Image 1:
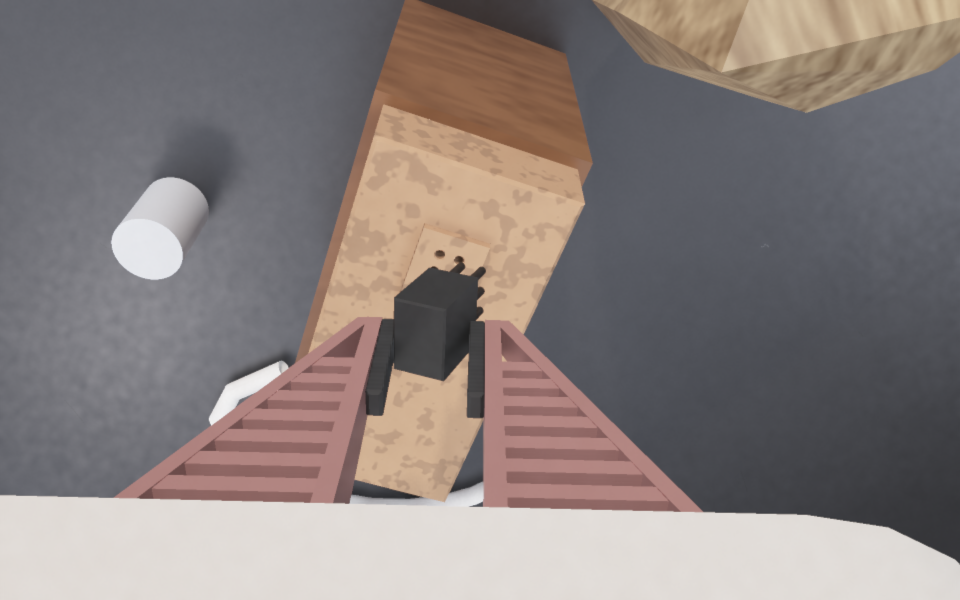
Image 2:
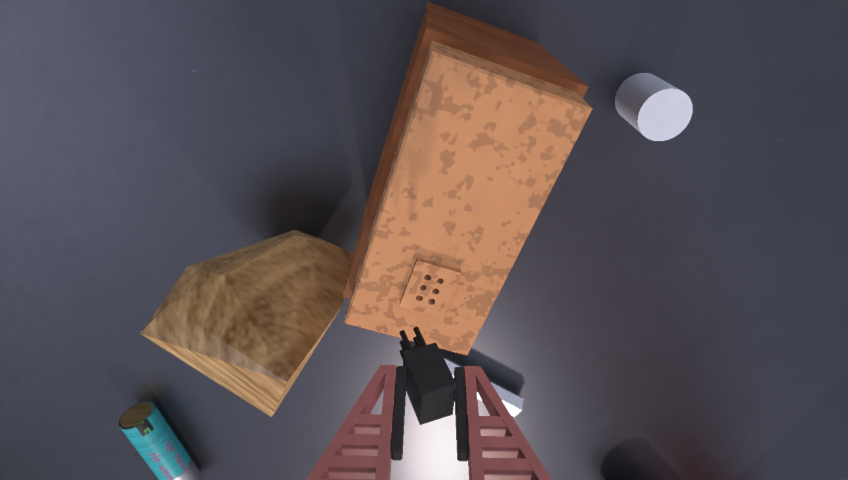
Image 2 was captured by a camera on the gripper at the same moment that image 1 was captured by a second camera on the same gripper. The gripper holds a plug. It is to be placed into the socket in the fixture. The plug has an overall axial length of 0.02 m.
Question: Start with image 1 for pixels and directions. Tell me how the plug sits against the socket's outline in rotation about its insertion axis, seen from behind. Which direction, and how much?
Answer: Counterclockwise, 18.0 degrees
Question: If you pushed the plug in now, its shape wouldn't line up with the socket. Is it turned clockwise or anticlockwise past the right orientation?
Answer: It's turned anticlockwise past it.
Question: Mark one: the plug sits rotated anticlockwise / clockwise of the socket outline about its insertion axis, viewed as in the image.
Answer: anticlockwise
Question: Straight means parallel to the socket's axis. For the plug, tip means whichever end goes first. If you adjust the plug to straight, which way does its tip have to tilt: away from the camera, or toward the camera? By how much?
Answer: Toward the camera, 6.9 degrees
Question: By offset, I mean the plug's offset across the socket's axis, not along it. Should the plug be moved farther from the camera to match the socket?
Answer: Yes
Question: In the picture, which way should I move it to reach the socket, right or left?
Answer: left
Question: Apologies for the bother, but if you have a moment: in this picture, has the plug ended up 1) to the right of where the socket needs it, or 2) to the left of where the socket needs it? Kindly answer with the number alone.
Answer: 1
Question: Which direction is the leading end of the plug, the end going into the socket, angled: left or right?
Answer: right
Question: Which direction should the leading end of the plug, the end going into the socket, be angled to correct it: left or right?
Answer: left
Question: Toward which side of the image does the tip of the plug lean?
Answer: Right
